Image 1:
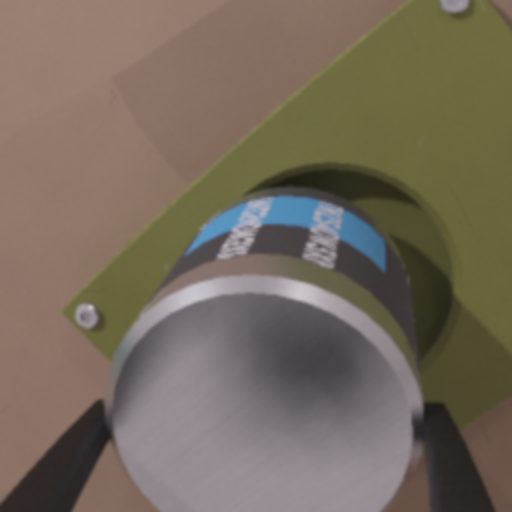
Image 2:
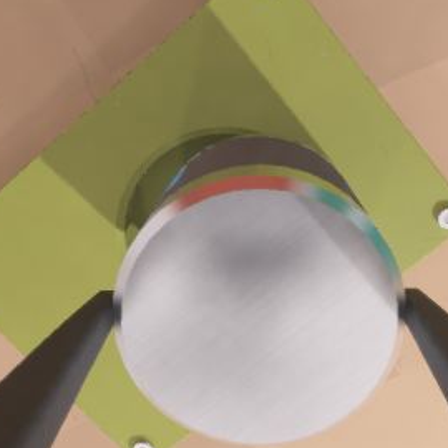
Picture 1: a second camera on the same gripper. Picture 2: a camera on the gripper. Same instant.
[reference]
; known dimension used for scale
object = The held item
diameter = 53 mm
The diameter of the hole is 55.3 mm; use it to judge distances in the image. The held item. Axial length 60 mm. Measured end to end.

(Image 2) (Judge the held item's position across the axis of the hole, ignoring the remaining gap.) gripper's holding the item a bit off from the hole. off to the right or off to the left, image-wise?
to the right
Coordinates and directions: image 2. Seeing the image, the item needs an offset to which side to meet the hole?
The left
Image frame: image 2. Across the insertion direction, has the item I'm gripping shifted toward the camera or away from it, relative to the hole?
It has shifted toward the camera.
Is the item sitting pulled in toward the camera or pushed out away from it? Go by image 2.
Pulled in toward the camera, 2.5 mm.
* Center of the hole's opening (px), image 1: (332, 290)
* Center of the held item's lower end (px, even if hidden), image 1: (294, 298)
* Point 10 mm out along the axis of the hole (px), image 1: (330, 307)
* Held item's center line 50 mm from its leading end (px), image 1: (266, 406)
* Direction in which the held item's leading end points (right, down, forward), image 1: [0.00, -0.41, 0.91]
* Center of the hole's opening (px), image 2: (226, 238)
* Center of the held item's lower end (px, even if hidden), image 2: (259, 231)
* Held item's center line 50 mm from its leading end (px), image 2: (259, 303)
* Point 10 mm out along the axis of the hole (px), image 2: (224, 249)
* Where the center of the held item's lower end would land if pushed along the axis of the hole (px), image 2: (259, 231)
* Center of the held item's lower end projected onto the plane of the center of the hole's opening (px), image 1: (294, 297)
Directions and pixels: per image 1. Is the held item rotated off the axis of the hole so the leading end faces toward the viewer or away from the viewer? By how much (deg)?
0°
